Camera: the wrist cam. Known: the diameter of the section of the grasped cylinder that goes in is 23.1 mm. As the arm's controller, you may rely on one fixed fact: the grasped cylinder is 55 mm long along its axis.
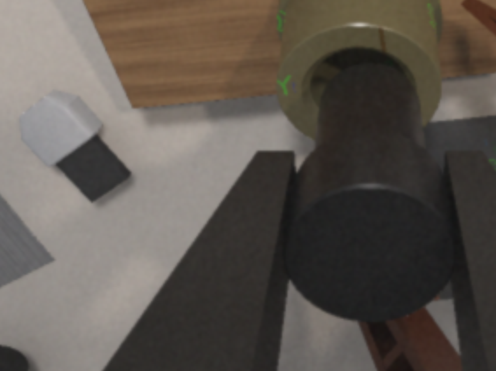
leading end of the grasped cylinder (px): (369, 110)
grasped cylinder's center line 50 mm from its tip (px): (369, 239)
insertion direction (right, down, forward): [0.00, -0.73, 0.69]
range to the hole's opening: 18.5 cm
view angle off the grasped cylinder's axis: 26°
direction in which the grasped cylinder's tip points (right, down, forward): [0.00, -0.53, 0.85]
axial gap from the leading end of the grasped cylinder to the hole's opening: 9.4 mm
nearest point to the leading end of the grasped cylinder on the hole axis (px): (358, 120)
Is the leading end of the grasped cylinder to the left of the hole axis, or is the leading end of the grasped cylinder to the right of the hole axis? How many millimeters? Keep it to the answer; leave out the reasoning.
right, 2.5 mm
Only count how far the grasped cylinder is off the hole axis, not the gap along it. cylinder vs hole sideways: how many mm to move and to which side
2.5 mm, left
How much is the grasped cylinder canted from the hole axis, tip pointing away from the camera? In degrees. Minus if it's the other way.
+15
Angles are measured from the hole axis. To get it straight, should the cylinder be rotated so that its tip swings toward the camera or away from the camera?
Toward the camera
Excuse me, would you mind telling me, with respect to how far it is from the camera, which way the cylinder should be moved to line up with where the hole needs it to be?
Farther from the camera
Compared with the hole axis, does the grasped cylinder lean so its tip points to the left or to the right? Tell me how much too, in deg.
0°
